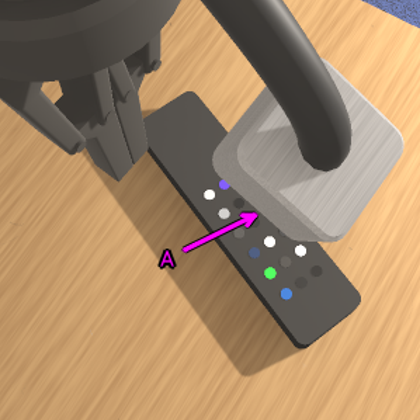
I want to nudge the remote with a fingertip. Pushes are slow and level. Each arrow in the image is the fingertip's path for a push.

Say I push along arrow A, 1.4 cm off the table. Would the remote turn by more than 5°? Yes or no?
Yes
